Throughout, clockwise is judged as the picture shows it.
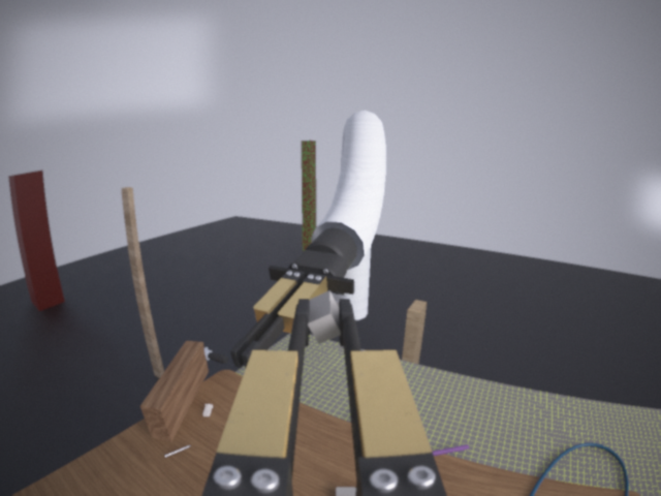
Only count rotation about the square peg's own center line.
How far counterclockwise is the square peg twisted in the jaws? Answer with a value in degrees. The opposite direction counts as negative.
26

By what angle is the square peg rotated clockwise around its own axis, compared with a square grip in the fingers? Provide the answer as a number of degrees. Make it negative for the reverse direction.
-26
